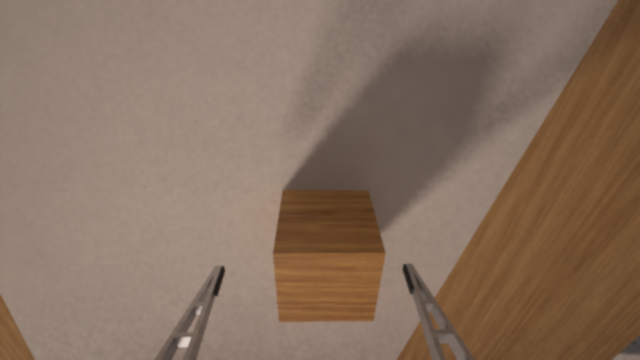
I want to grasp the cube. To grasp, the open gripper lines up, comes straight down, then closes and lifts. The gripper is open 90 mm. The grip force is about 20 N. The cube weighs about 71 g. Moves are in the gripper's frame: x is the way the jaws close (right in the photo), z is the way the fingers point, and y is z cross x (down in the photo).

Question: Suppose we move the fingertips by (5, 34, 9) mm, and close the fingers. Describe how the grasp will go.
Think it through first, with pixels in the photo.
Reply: Open fingertips: (246, 296) and (398, 295)
Their height above the table: 28 mm
Way in: clear.
Between the pads: nothing. They close 5 mm to the side of it.
Answer: The fingers miss it, and close on air.

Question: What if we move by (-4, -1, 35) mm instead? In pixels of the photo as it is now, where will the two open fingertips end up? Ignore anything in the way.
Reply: (232, 221) and (382, 220)

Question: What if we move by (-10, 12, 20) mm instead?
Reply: (218, 256) and (373, 255)

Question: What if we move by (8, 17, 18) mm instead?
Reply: (251, 264) and (404, 263)
